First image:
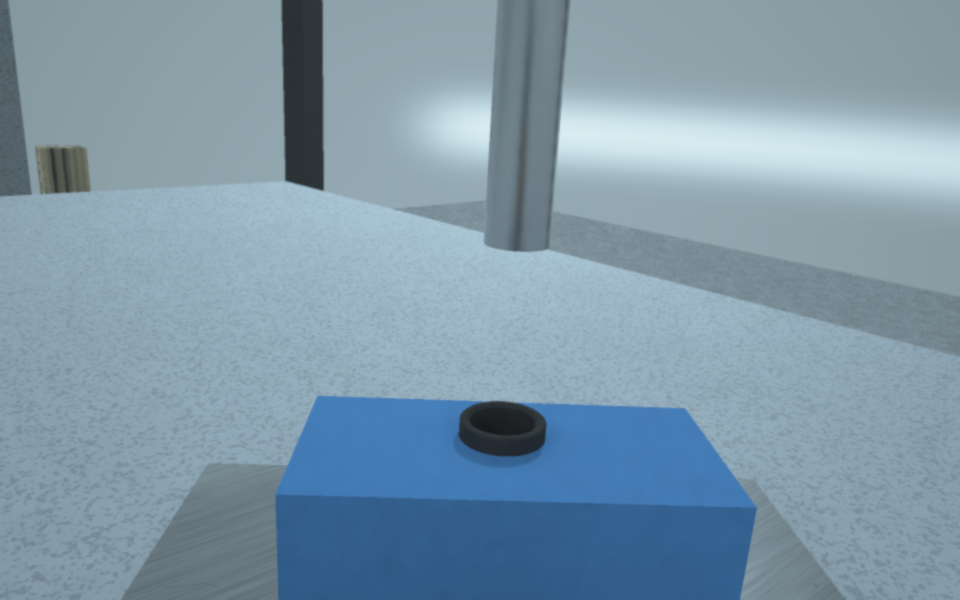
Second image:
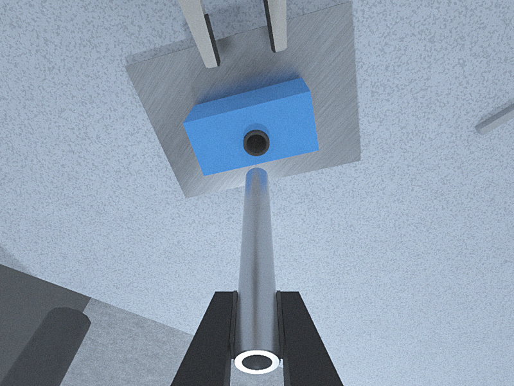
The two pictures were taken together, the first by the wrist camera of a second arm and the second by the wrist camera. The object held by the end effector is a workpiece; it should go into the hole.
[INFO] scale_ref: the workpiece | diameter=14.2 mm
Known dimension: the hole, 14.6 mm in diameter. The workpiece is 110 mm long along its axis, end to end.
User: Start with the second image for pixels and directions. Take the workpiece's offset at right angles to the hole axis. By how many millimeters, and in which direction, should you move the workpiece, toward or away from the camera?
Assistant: 5.6 mm toward the camera
